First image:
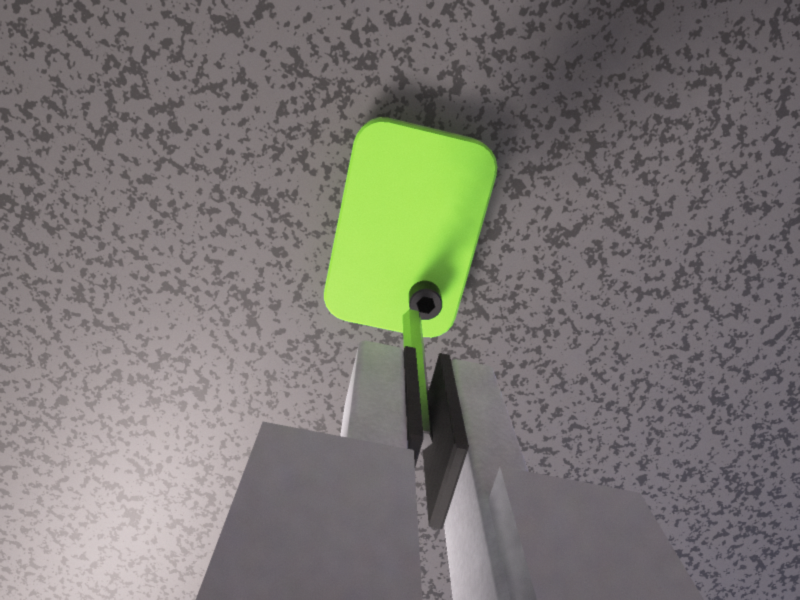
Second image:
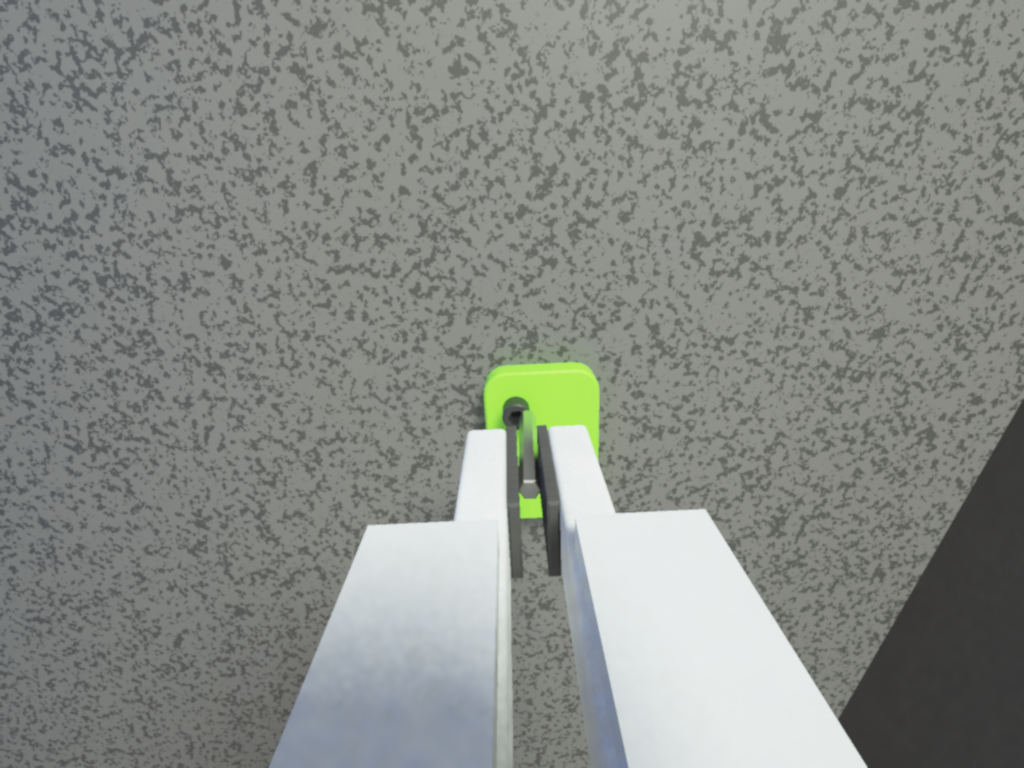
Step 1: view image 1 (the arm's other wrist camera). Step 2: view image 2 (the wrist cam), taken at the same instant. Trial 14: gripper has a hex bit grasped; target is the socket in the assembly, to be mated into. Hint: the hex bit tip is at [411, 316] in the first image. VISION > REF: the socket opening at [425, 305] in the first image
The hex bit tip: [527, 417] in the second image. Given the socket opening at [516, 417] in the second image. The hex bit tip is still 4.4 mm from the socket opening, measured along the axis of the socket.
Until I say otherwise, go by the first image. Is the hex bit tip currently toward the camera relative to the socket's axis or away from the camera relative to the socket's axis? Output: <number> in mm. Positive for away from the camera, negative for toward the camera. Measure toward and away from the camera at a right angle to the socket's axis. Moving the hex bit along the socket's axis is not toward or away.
+0.9
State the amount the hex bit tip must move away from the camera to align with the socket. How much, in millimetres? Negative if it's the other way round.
-0.9
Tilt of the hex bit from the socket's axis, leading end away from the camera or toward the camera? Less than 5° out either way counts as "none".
toward
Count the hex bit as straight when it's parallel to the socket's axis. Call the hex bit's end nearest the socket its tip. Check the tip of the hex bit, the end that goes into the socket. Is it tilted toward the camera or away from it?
Toward the camera
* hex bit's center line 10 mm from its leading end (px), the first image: [413, 337]
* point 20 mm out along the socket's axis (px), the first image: [430, 338]
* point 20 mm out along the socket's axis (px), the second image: [518, 450]
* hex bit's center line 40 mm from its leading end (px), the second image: [529, 478]
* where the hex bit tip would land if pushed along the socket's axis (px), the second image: [527, 410]
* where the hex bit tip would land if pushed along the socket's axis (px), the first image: [411, 310]
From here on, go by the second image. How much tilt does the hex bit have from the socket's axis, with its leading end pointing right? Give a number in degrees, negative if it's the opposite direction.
+1
